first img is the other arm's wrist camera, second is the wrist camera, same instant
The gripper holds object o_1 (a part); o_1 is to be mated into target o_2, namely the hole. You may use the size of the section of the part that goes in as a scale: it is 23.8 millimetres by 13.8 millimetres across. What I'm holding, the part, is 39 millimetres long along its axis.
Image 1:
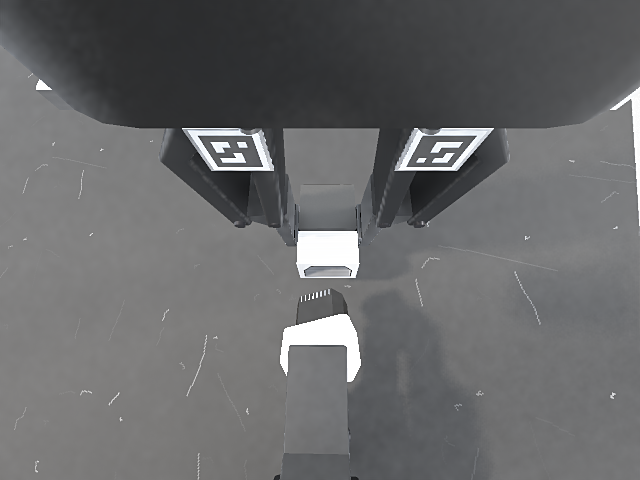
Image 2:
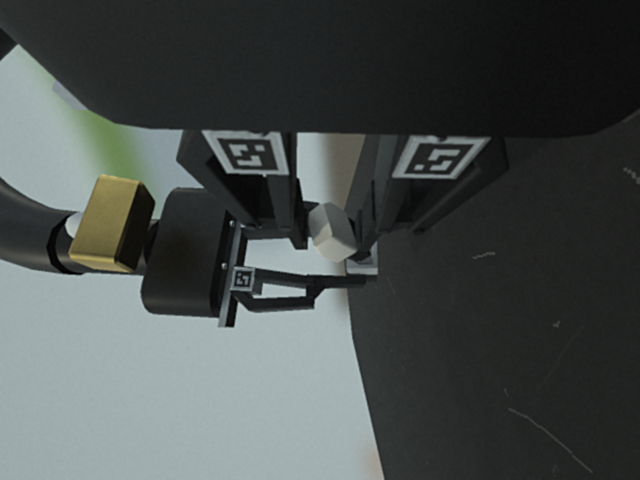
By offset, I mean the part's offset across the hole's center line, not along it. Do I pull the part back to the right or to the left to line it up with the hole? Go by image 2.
right
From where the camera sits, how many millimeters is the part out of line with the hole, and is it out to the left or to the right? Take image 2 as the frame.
2.7 mm, to the left
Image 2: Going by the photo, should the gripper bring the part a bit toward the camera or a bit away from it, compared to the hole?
A bit away from the camera, 3.6 mm.
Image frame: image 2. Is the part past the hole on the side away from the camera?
No
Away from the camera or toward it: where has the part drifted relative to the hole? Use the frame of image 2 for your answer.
Toward it
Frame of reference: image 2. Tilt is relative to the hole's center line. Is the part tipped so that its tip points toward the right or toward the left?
Its tip points toward the right.
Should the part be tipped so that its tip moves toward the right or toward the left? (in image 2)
Its tip should move toward the left.
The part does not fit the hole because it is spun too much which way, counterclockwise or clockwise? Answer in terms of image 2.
counterclockwise
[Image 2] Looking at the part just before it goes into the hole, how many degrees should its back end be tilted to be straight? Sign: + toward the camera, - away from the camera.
+5.6°
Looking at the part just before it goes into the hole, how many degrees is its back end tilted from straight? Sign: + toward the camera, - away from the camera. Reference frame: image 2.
-5.6°
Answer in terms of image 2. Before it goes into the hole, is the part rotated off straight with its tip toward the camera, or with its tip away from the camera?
It's rotated with its tip toward the camera.
